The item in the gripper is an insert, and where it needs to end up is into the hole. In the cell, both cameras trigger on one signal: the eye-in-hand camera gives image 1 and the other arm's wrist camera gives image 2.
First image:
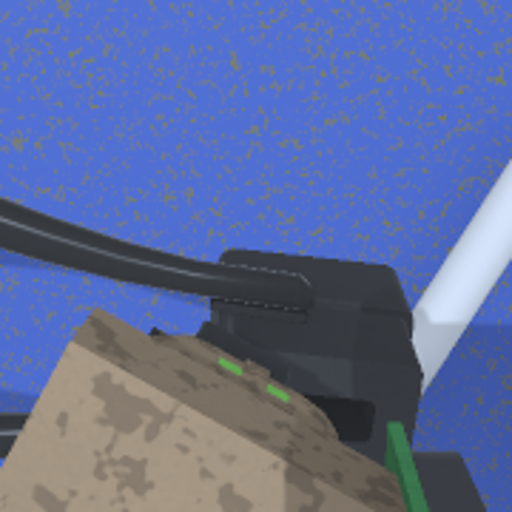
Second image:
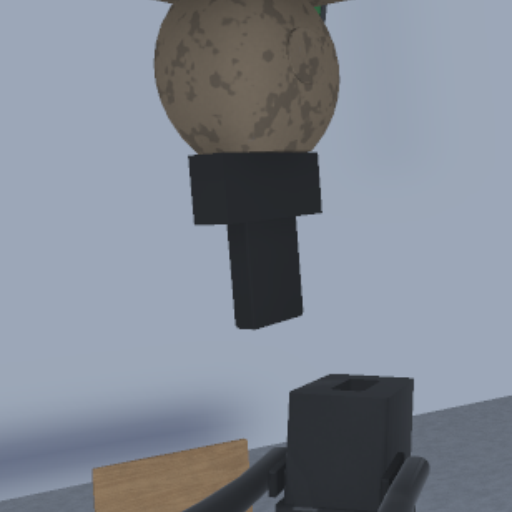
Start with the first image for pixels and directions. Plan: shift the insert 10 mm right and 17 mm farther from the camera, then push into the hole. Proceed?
No. Tilt the insert's tail end 7° right and 7° farther from the camera, pivoting on its tip. Turn it 21° counterclockwise, as seen from its tail end. Then make that move, and guide it straight in.
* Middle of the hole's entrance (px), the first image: (321, 417)
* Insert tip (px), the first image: (240, 357)
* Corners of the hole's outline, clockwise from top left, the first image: (272, 390), (377, 401), (370, 443), (265, 432)
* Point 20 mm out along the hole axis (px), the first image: (333, 477)
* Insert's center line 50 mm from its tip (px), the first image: (193, 488)
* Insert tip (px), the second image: (270, 321)
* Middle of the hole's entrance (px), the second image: (356, 384)
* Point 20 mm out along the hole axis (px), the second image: (360, 287)
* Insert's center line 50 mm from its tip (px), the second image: (249, 55)
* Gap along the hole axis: 13 mm
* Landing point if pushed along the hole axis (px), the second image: (267, 391)
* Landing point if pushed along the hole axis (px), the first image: (237, 322)
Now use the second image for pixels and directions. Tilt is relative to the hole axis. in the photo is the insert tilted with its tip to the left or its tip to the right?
right
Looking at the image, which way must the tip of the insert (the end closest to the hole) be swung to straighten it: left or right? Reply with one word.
left
